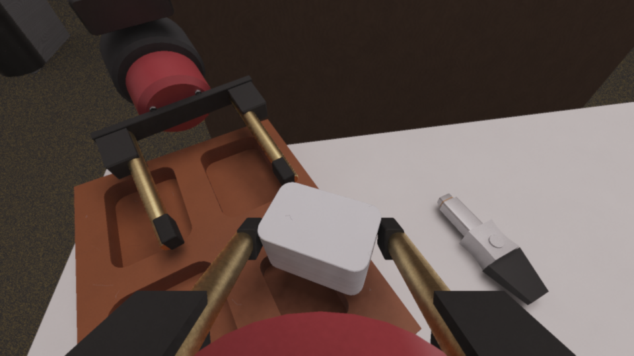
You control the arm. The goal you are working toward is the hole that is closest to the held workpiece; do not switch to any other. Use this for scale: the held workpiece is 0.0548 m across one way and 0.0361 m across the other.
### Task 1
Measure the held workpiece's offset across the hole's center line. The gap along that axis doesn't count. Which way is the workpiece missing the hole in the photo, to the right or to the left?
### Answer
It's missing it to the right.
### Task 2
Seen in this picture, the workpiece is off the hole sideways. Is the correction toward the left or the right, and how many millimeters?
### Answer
Toward the left, 13 mm
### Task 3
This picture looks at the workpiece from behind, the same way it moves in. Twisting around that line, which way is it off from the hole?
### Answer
Counterclockwise.
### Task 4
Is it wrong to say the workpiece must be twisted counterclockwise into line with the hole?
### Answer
Yes
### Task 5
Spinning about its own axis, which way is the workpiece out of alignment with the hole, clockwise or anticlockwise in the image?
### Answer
It's out anticlockwise.
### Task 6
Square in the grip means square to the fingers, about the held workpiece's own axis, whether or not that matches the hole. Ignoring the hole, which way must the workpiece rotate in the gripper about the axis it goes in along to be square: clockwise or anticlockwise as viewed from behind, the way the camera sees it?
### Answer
anticlockwise
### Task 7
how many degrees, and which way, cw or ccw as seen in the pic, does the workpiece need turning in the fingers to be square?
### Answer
21° ccw
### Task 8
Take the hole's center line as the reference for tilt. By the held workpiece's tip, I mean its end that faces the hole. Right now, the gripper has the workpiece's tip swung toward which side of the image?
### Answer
Right
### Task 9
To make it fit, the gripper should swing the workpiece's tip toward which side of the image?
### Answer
Left
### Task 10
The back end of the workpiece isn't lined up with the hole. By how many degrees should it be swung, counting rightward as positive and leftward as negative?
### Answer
+2°
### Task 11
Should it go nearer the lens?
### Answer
Yes
